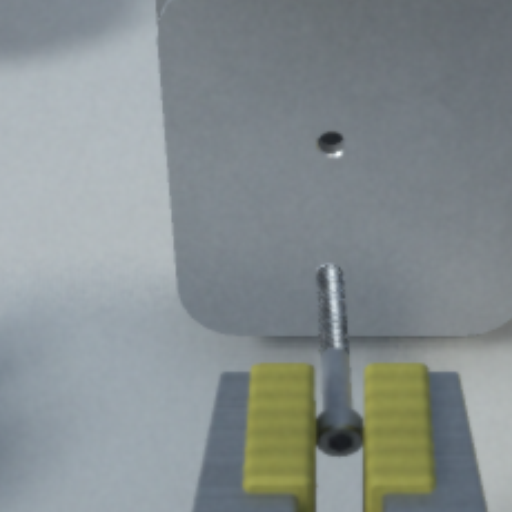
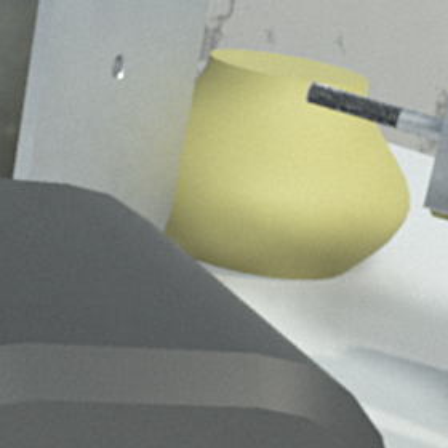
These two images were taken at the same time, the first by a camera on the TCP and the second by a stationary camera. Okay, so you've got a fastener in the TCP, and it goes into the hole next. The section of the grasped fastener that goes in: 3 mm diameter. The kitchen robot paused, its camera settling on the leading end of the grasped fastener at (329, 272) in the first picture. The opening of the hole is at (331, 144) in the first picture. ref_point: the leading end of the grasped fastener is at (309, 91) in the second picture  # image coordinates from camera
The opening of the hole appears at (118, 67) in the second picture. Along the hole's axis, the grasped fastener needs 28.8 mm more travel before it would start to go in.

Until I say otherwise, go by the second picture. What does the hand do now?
Tilt the fastener's tail end 3° toward the top of the picture and 3° toward the viewer, pivoting on its leading end. Move the fastener 0.0030 m toward the bottom of the picture and 0.0006 m away from the viewer. Then guide it straight in.

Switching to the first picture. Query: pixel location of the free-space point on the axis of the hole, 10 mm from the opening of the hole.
(331, 192)

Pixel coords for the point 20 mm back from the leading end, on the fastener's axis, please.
(338, 410)

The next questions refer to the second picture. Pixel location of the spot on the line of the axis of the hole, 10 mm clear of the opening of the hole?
(181, 83)

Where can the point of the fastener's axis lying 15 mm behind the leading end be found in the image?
(417, 123)

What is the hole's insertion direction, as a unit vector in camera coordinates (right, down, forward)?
[-0.85, -0.30, 0.44]

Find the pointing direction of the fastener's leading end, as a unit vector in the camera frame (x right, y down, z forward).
[-0.86, -0.34, 0.38]

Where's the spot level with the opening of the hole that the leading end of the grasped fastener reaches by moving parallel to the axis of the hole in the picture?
(121, 45)

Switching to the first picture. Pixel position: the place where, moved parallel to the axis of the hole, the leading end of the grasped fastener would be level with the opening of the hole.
(330, 123)

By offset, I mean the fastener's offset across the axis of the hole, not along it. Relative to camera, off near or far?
Near
